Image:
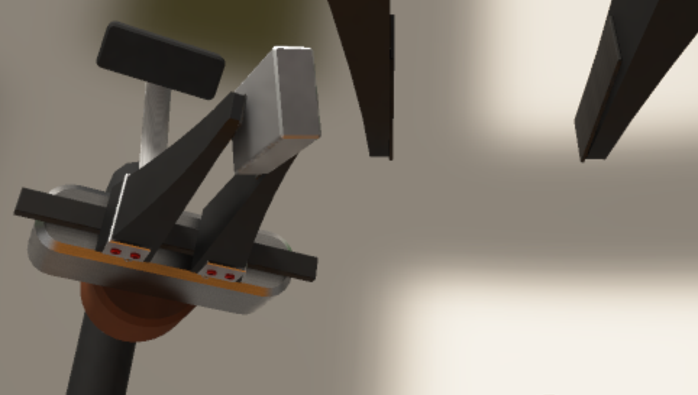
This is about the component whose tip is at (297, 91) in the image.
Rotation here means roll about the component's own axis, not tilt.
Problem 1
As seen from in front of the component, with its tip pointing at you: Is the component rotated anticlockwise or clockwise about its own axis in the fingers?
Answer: anticlockwise
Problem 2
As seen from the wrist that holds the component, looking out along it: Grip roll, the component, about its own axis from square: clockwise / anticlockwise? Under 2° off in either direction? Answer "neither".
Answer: clockwise
